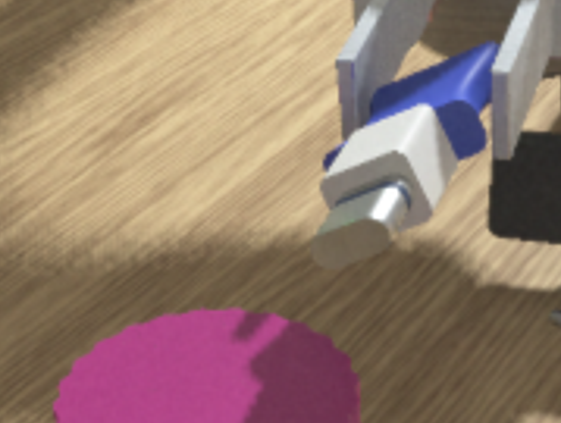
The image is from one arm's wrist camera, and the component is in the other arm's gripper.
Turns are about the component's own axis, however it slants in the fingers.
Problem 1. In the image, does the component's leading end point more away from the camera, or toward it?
Toward

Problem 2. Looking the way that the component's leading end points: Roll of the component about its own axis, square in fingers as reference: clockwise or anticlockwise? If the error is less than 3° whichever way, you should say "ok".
Clockwise

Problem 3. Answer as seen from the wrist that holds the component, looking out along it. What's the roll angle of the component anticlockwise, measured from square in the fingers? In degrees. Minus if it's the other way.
-26.4

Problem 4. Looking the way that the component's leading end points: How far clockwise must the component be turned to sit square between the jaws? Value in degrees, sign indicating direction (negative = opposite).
-26.4

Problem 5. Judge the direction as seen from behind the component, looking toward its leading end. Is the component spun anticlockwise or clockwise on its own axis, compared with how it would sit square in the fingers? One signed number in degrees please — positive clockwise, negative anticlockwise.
26.4
